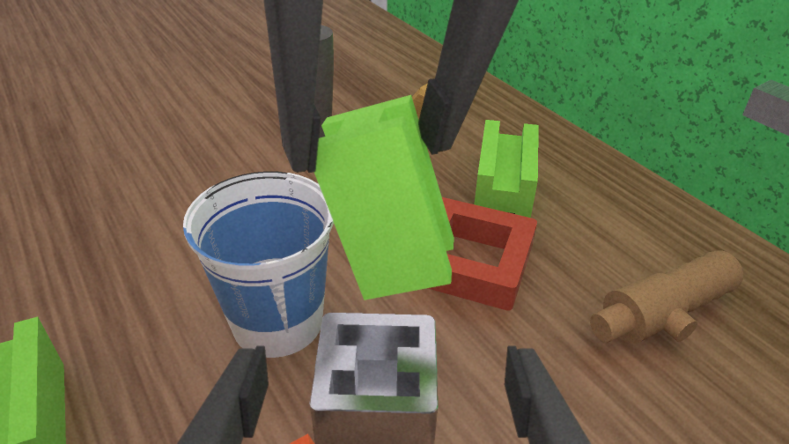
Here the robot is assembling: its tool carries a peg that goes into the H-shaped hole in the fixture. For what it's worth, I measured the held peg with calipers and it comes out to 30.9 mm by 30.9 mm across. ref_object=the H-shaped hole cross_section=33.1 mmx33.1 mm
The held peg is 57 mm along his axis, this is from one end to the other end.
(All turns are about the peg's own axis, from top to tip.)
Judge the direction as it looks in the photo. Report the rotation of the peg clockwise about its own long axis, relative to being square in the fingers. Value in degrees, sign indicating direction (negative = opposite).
32

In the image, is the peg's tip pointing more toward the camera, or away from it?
Away

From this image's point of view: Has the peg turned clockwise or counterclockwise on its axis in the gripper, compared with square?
Clockwise
